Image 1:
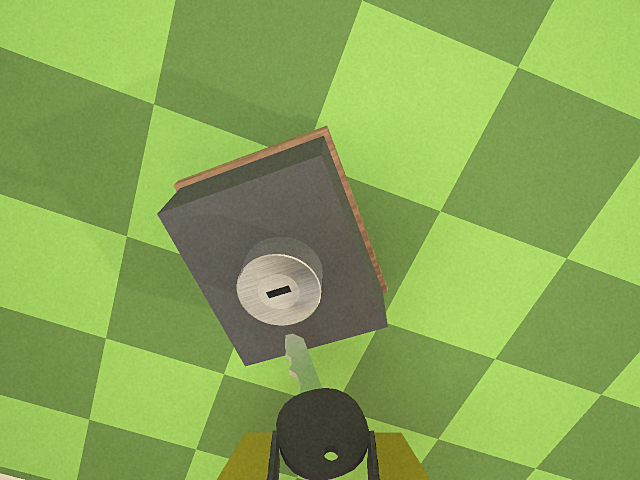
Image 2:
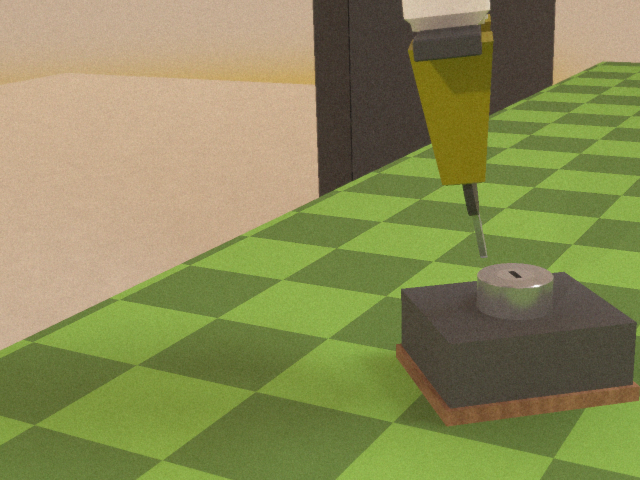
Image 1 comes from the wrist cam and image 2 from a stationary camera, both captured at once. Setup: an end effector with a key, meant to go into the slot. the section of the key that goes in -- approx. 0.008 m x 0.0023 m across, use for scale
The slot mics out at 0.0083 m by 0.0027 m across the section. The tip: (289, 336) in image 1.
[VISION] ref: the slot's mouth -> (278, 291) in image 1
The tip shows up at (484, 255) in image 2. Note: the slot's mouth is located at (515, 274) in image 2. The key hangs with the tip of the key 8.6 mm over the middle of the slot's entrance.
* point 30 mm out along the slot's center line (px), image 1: (265, 351)
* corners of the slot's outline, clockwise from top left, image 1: (265, 292), (288, 285), (291, 291), (268, 298)
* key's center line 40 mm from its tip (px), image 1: (328, 448)
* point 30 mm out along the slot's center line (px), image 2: (517, 198)
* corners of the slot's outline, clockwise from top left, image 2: (507, 271), (514, 270), (522, 277), (516, 278)
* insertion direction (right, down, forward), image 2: [0.03, 0.96, 0.29]
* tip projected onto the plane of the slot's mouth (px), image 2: (483, 277)
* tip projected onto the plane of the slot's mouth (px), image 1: (291, 320)
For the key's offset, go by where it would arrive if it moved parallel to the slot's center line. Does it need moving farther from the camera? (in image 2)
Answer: Yes.
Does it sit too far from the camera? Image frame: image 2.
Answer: No.
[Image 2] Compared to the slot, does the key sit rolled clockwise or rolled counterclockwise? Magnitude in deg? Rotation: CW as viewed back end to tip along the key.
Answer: clockwise, 21°
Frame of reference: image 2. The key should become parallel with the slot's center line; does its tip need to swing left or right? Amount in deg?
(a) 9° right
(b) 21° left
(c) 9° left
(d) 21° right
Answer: c
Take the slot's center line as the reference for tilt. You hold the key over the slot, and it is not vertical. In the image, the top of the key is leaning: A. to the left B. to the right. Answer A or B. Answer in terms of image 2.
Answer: A
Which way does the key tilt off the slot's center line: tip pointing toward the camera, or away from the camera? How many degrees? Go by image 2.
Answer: away, 21°
